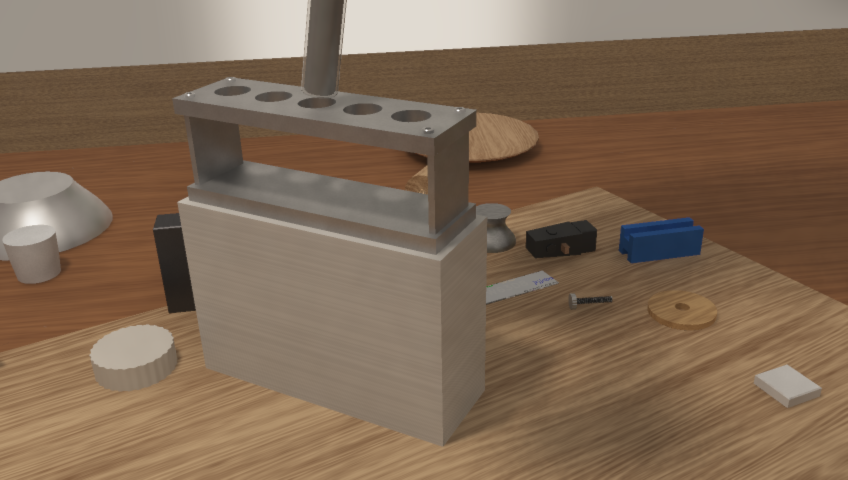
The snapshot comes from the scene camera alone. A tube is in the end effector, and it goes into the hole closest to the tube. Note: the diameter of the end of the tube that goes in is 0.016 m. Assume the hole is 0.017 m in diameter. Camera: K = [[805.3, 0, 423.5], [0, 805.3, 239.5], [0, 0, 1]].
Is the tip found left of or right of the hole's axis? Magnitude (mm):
right, 1.4 mm
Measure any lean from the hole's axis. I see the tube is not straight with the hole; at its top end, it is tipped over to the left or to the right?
It is tipped to the right.
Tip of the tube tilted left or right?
Left
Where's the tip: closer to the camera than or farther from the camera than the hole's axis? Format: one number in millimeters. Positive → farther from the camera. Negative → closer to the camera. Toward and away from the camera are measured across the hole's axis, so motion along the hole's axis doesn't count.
-4.4
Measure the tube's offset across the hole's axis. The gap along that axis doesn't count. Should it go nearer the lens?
No
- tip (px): (319, 93)
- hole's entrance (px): (316, 102)
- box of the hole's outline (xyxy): [297, 97, 336, 108]
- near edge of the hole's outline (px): (317, 108)
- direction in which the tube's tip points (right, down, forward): [-0.14, 0.88, 0.45]
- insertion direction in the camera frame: [0.02, 0.90, 0.44]
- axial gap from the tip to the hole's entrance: 5.4 mm
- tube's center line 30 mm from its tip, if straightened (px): (313, 23)
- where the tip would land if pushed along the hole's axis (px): (320, 105)
